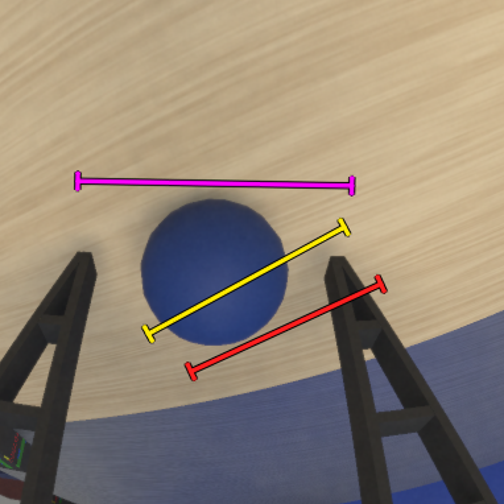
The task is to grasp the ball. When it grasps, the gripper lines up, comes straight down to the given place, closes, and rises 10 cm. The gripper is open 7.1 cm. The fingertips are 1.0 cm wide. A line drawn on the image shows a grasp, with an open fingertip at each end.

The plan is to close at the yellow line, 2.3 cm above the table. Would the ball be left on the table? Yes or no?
No
